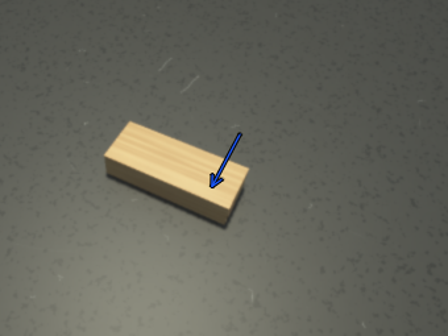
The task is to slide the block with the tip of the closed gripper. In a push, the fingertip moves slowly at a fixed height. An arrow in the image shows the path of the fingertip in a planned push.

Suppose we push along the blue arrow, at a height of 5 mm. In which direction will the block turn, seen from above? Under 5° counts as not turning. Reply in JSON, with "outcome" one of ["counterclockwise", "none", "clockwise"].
{"outcome": "clockwise"}
